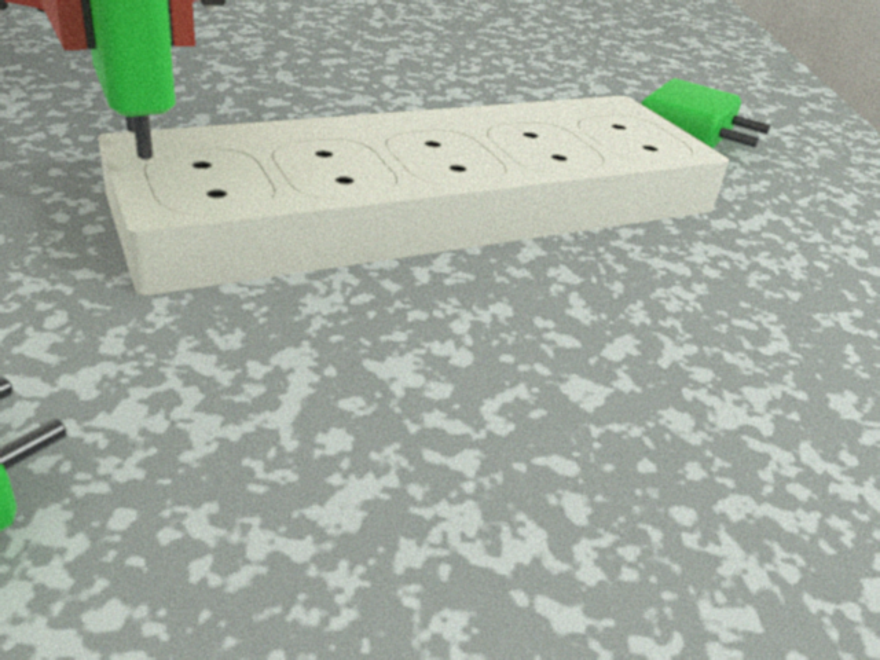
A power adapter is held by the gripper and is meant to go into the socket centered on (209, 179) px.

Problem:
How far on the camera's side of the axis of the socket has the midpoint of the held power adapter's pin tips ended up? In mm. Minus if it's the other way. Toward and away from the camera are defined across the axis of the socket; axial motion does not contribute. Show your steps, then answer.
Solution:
Lower end at (139, 143), socket at (209, 179)
Gap along the axis ≈ 6.9 mm
Pushed straight in, it lands at (142, 166)
Its miss has a component of 14.8 px away from the camera
Scale that way ≈ 1.52 px/mm
Offset = 14.8 / 1.52 = 9.7 mm
Answer: -9.7

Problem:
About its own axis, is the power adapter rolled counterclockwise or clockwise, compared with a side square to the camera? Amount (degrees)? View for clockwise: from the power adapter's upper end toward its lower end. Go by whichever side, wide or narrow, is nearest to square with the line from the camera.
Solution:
6° counterclockwise
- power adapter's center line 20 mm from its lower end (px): (131, 74)
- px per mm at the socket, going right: 3.6
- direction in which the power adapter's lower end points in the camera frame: [-0.10, 0.81, 0.58]
